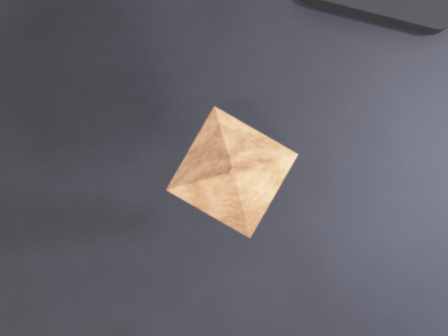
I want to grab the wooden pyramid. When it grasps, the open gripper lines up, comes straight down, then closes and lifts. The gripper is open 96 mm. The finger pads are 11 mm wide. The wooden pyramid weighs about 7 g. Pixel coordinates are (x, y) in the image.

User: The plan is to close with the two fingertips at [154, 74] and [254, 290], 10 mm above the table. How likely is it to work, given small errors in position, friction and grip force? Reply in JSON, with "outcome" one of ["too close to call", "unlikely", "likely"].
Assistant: {"outcome": "unlikely"}
